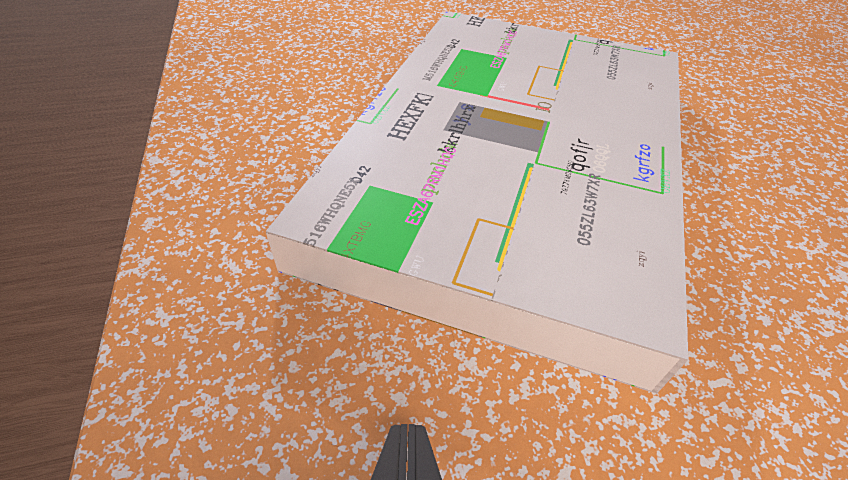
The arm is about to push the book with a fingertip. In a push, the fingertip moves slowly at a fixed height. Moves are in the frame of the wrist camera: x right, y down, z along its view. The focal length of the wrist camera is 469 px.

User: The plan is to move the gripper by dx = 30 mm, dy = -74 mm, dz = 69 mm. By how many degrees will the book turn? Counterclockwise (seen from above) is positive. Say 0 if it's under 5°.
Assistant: 0

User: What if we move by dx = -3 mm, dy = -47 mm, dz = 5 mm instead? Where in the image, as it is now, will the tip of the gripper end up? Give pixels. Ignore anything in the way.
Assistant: (398, 274)

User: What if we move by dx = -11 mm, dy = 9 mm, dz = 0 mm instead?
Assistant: (369, 461)
